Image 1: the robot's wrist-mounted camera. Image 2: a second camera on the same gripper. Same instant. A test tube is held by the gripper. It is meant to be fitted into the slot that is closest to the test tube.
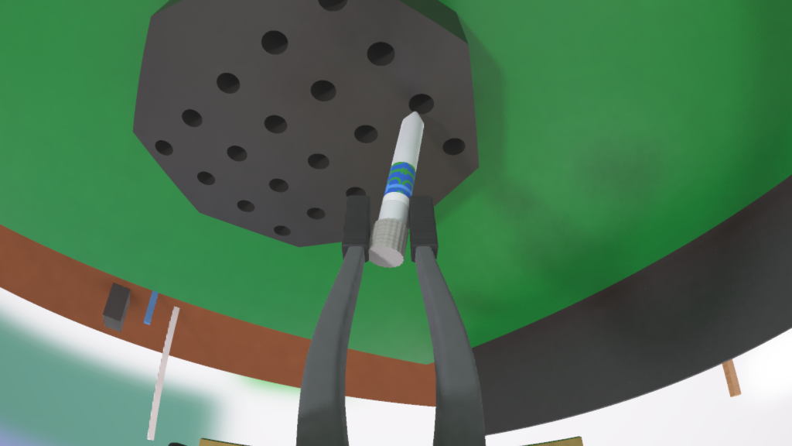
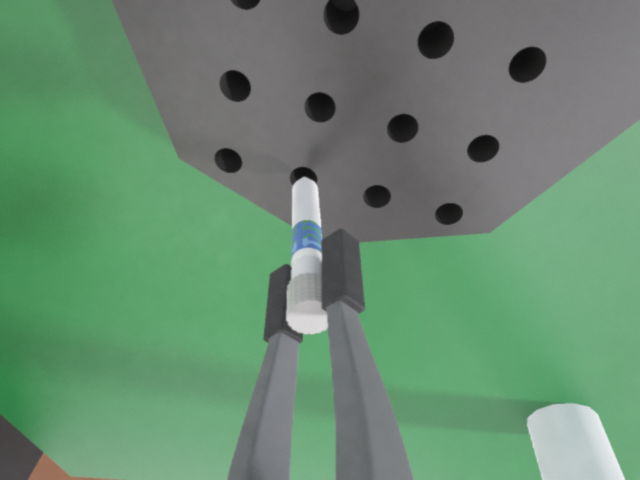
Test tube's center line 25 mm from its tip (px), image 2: (305, 205)
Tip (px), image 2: (304, 179)
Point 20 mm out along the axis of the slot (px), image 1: (423, 126)
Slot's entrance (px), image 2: (303, 179)

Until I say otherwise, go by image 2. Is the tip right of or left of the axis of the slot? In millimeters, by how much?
0.7 mm right
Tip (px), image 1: (415, 113)

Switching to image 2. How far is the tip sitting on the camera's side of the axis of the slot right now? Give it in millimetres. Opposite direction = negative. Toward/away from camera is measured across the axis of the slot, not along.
4.0
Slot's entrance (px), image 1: (421, 104)

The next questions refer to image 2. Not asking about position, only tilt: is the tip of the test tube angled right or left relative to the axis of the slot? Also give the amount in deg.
7° left

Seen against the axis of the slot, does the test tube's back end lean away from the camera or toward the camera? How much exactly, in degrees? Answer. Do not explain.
7° toward
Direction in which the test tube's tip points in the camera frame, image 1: [0.16, -0.77, 0.62]
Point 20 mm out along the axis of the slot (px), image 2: (298, 201)
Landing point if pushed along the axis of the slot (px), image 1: (414, 106)
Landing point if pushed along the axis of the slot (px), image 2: (306, 172)

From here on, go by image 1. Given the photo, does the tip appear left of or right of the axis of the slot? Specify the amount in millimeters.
3.8 mm left

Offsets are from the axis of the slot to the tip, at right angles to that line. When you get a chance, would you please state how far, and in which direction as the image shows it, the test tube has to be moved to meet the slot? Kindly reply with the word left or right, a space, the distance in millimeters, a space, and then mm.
right 3.8 mm

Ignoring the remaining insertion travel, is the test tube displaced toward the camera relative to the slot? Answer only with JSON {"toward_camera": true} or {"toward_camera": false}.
{"toward_camera": false}
